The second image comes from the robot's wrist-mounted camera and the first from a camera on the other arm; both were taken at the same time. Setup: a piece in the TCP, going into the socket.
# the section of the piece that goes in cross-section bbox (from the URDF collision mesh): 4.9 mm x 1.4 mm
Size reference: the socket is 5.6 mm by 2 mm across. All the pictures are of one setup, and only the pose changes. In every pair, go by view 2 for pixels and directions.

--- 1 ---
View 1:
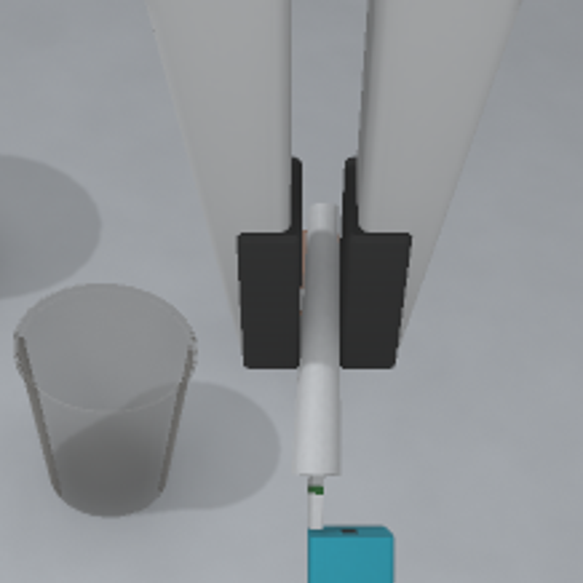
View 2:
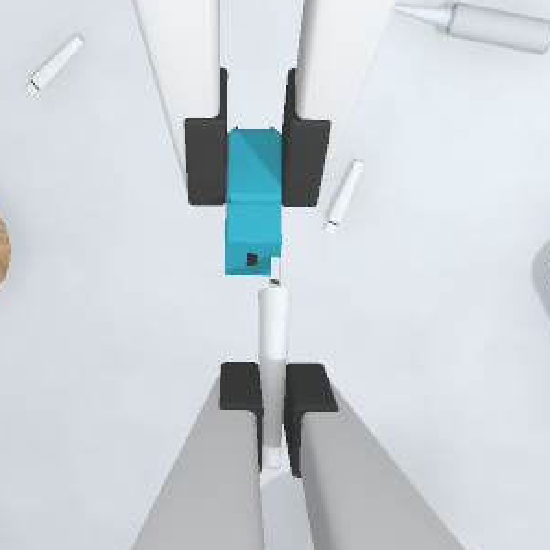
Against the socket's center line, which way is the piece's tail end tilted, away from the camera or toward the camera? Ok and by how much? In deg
4 deg away

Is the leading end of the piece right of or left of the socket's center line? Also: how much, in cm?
0.43 cm right

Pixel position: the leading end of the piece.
(276, 261)

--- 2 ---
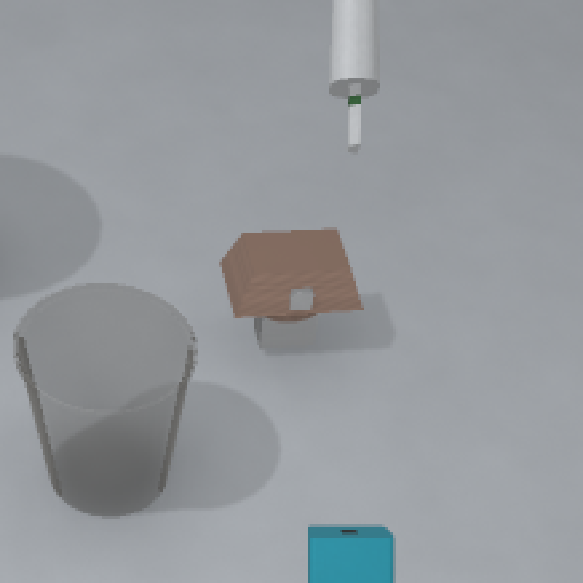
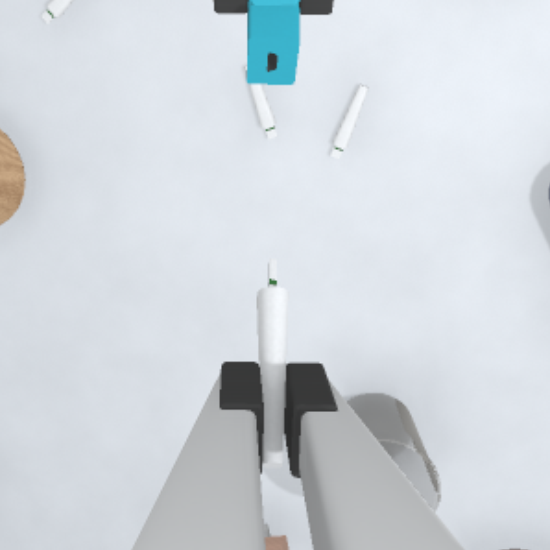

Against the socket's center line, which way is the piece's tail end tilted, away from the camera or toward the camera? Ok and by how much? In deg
0 deg

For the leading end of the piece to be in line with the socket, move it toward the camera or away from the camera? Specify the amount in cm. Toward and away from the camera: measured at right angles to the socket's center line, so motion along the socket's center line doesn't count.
0.00 cm

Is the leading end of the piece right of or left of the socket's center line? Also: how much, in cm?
0.00 cm

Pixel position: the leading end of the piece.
(272, 263)

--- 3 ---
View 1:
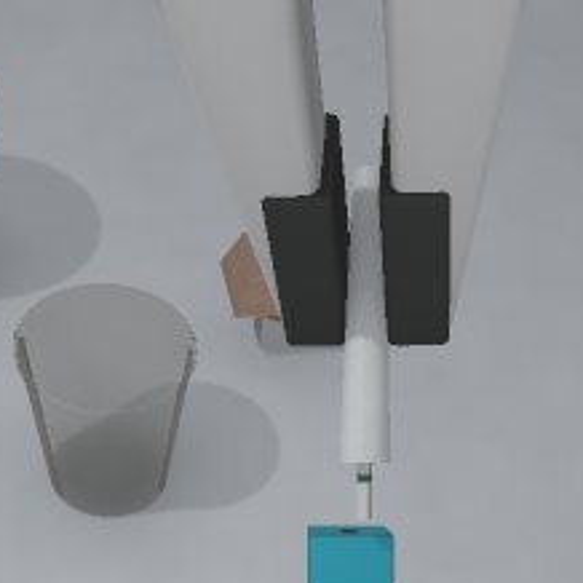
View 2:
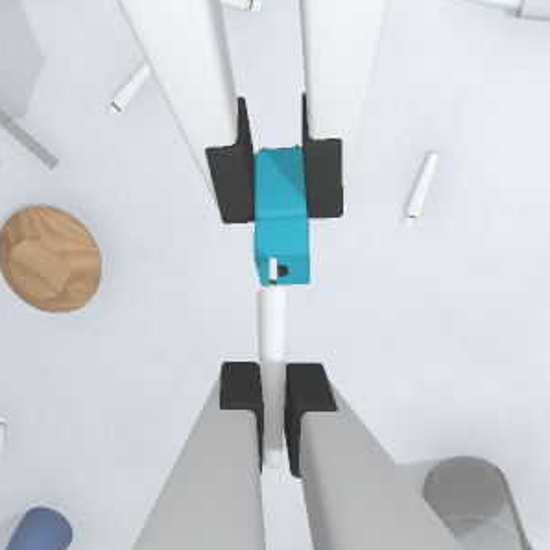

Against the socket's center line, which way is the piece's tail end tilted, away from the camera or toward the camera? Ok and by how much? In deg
1 deg away

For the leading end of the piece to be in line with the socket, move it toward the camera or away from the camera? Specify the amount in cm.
0.85 cm away

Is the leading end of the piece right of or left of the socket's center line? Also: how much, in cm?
0.19 cm left

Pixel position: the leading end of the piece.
(272, 262)

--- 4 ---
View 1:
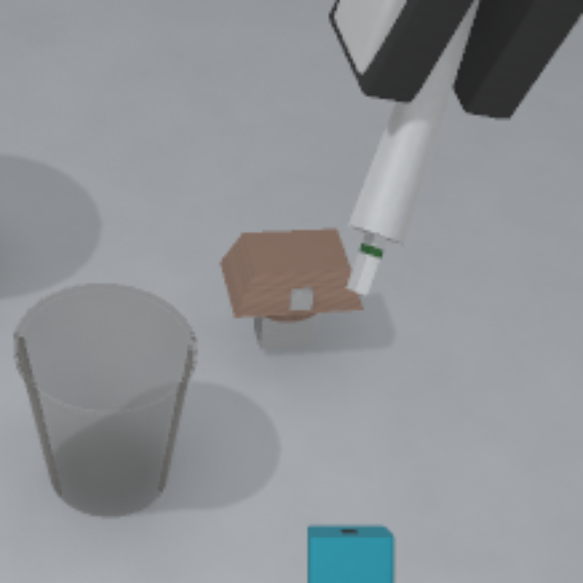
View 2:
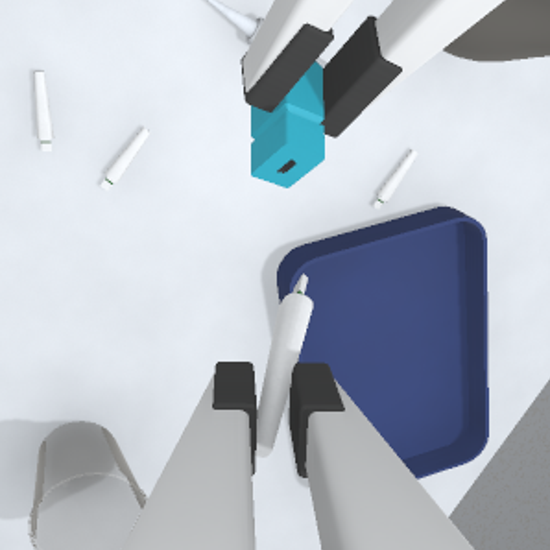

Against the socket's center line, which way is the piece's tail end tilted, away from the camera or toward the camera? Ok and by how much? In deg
17 deg toward

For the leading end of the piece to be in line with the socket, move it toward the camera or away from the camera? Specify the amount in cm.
0.38 cm away

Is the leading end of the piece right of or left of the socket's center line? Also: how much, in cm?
0.25 cm right

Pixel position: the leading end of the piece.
(301, 282)

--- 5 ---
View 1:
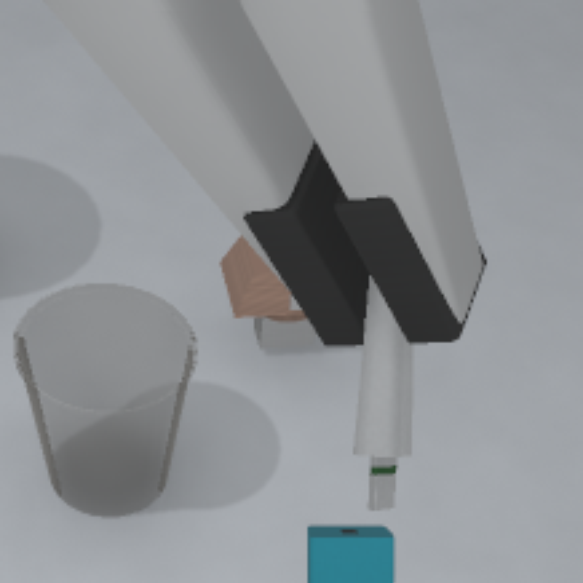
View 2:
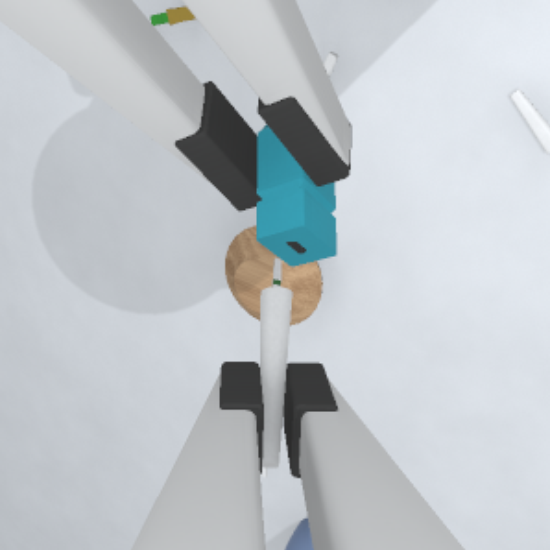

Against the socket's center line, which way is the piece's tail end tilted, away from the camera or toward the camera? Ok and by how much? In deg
0 deg

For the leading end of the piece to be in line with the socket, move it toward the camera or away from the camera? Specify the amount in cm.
0.08 cm toward

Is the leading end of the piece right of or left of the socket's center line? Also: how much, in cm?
0.36 cm left

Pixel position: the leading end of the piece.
(277, 263)
